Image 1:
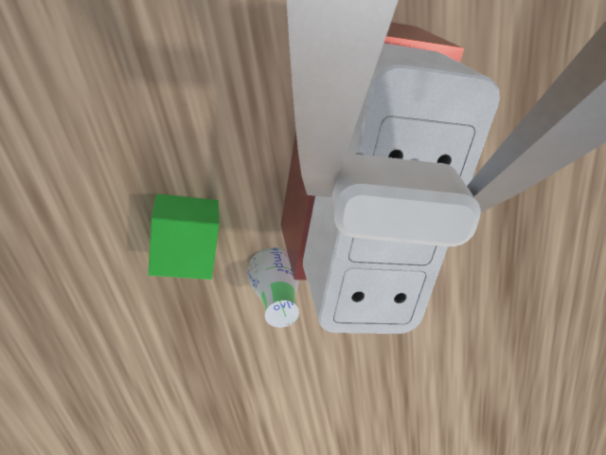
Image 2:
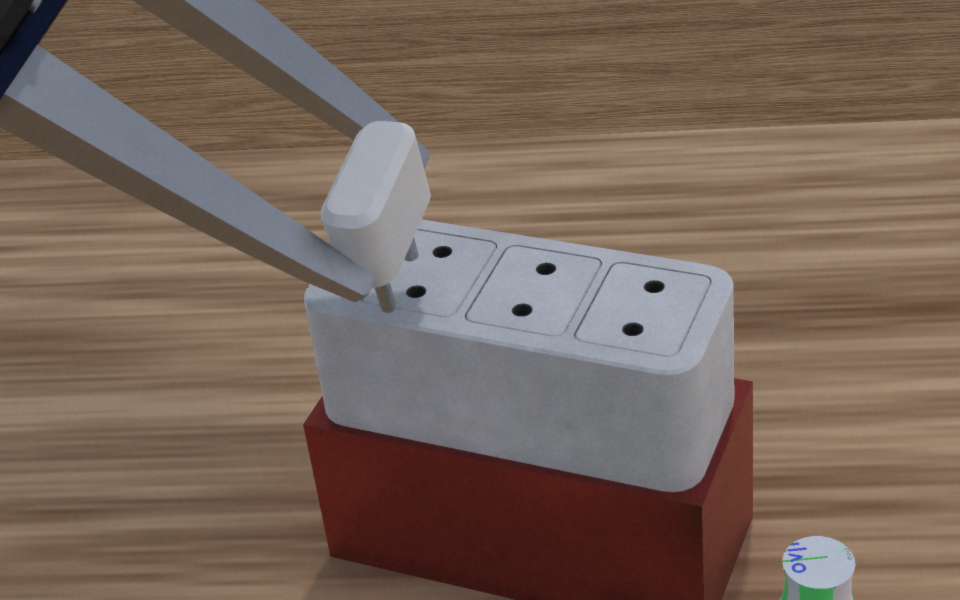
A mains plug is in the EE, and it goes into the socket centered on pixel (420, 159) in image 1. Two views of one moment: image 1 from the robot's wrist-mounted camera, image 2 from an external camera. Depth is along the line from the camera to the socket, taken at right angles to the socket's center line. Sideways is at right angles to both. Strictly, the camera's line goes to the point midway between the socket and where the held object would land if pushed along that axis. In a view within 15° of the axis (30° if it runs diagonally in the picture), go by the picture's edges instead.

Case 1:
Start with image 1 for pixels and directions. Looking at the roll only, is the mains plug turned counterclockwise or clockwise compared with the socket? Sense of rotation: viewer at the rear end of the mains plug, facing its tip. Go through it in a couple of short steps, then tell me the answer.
Across its tip, its midline runs from [353, 157] to [420, 164]
Matched to the socket, that would run from [353, 155] to [419, 166]
So it's rolled about 3° counterclockwise
Answer: counterclockwise
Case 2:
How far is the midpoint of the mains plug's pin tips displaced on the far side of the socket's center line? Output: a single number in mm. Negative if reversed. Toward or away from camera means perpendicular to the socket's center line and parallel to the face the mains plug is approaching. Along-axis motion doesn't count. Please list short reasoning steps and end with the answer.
Image 1: tip at [386, 161], socket at [420, 159]
Image 2: tip at [400, 282], socket at [429, 271]
Let g be the gap along the axis, d the offset away from image 1's camera, and s the offset to the right in image 1
s ≈ -9.2 mm
In image 1 it looks -7.2 mm out along the axis: 0.53 g + 0.85 d + 0.04 s = -7.2
In image 2 it looks -1.8 mm out along the axis: 0.8 g + 0.24 d + 0.55 s = -1.8
Solving: g = 8.0 mm, d = -13.0 mm
Answer: -13.0
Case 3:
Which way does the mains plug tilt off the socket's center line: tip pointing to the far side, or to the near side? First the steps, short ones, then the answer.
If it were straight, the mains plug would be seen about 30° from end-on
It's seen about 22° from end-on
Its rear end leans 30 - 22 = 8° to the near side, so its tip points to the far side
Answer: far side
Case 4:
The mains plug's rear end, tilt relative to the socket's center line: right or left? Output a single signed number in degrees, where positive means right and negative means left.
-6
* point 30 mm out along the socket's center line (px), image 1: [454, 196]
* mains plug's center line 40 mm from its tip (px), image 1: [406, 213]
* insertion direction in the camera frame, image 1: [-0.16, -0.50, 0.85]
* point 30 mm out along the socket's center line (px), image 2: [417, 183]
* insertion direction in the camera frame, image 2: [0.09, 0.78, 0.62]
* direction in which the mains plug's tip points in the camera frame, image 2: [0.17, 0.66, 0.73]
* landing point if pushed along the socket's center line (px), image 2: [403, 304]
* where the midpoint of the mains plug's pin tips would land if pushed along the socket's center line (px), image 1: [379, 152]
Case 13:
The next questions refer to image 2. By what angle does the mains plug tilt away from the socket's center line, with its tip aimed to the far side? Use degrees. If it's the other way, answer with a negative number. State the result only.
9
